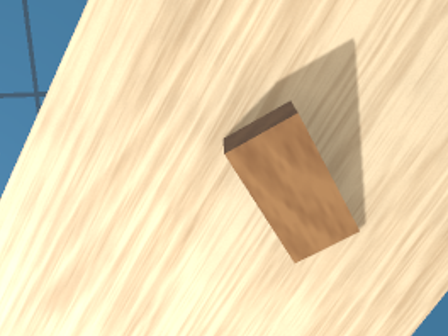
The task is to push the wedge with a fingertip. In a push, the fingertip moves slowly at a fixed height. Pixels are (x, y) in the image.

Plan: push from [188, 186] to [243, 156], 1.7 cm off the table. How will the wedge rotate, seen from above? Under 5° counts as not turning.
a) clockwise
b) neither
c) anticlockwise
a
